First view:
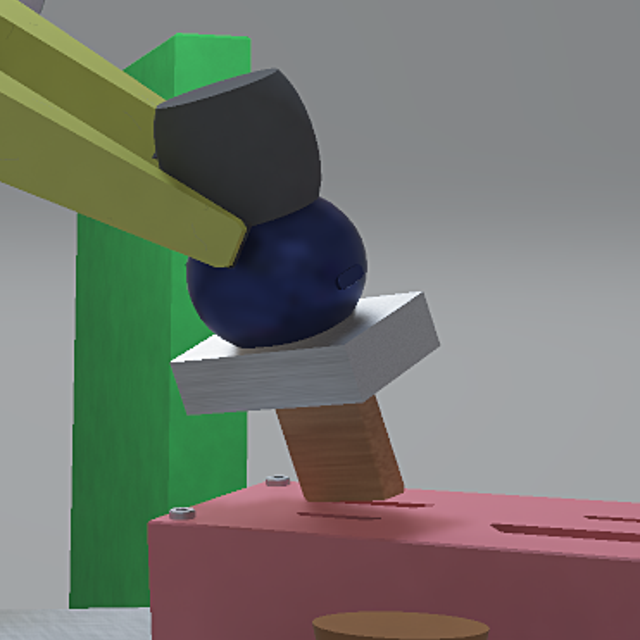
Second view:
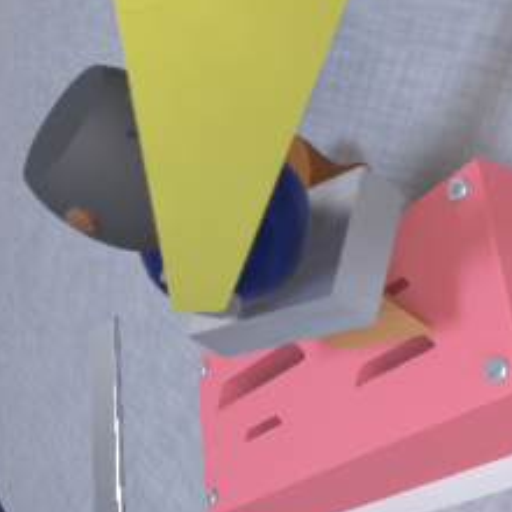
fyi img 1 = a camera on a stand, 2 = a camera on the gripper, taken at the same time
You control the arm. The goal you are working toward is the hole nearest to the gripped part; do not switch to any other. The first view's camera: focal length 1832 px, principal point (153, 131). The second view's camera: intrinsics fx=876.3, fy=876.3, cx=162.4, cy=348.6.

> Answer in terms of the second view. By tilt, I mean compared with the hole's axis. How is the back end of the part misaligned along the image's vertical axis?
Tilted up
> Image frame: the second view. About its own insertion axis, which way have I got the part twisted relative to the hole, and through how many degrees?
Clockwise, through 11 degrees.
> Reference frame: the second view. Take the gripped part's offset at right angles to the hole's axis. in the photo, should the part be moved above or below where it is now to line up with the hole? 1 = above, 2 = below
2
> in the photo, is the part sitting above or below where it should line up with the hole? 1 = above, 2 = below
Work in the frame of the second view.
1
